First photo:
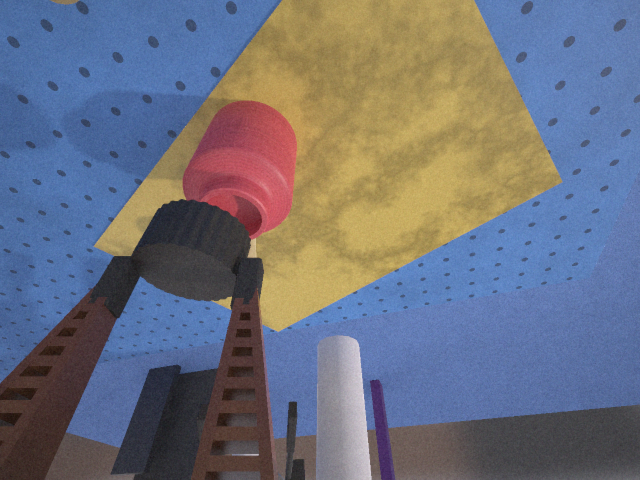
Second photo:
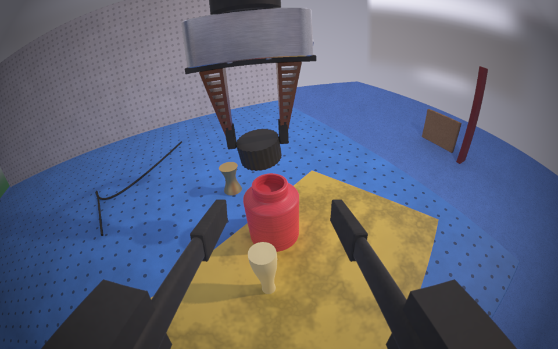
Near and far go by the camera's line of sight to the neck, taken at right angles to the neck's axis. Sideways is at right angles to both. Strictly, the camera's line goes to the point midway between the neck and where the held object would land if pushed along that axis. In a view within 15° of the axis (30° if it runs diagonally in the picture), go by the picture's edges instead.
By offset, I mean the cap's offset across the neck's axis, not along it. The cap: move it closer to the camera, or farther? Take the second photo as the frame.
Closer
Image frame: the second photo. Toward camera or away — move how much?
12.7 mm toward the camera.
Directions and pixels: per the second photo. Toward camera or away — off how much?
12.7 mm away from the camera.
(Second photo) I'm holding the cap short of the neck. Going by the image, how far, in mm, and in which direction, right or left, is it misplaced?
6.4 mm, left
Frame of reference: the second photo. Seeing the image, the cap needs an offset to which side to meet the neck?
The right
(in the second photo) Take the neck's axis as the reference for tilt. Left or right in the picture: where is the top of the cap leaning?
Left
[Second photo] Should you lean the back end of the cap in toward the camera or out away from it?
away
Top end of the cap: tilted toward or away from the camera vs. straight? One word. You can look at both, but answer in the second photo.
toward
